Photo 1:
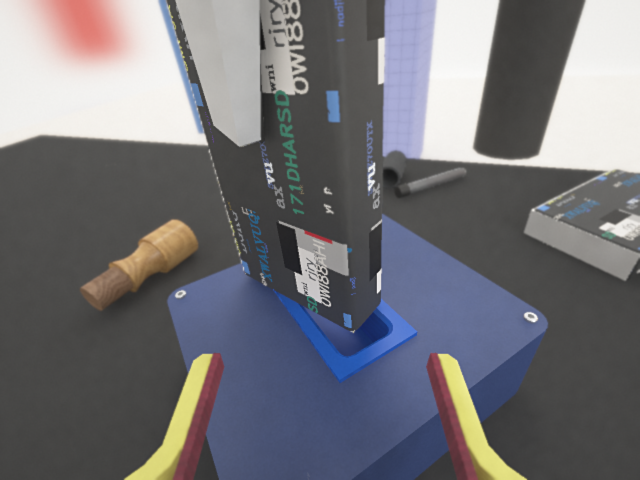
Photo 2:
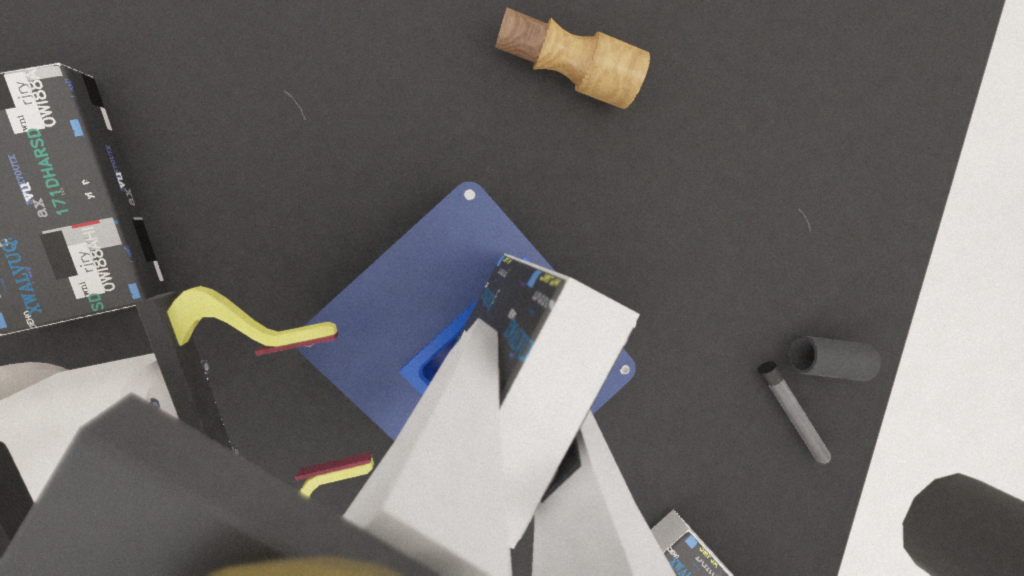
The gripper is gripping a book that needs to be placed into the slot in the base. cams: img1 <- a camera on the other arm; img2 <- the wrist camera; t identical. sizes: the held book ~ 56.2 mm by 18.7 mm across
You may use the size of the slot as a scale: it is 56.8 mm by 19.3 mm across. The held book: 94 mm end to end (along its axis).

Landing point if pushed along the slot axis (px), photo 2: (490, 325)
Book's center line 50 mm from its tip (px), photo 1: (288, 163)
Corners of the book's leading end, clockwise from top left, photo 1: (245, 274), (274, 254), (381, 303), (354, 333)
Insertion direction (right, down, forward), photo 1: [0.08, 0.81, 0.58]
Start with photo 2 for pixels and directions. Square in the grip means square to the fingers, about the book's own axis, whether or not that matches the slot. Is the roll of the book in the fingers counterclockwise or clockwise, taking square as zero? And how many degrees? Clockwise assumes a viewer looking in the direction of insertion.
Counterclockwise, 10.2 deg
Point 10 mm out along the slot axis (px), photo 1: (321, 271)
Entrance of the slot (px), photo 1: (324, 291)
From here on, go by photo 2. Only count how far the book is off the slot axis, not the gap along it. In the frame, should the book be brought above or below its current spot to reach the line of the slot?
Below
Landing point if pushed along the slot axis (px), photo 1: (308, 288)
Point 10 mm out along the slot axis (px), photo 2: (489, 347)
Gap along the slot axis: 0.7 mm
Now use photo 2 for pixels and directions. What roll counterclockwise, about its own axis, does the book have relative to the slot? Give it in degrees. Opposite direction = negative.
20.1
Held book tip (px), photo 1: (307, 287)
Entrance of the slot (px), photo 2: (487, 340)
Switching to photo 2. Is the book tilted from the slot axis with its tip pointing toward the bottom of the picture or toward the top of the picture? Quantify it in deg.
Down, 0.4 deg
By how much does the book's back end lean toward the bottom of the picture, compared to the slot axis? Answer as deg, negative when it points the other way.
-0.4
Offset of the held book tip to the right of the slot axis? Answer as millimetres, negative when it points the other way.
1.0
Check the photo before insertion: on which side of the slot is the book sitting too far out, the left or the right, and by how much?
The right, 1.0 mm
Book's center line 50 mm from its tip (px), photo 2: (508, 359)
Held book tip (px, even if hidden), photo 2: (490, 325)
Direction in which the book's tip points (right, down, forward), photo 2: [-0.15, -0.12, 0.98]
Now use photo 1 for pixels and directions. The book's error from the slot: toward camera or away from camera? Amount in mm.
Away from camera, 2.9 mm.
